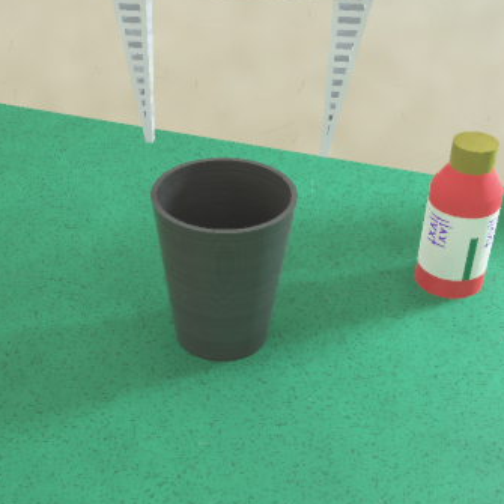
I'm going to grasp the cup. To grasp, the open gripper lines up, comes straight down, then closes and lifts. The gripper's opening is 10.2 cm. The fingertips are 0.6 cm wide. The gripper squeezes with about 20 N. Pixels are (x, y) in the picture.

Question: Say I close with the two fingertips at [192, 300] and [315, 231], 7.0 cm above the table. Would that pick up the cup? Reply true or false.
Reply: false
